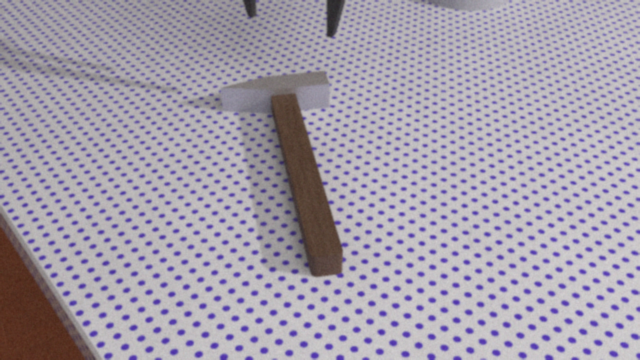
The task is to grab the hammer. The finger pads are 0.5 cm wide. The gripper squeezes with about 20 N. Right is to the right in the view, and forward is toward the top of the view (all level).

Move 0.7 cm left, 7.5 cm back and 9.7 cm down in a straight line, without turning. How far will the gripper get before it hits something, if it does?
About 8.2 cm
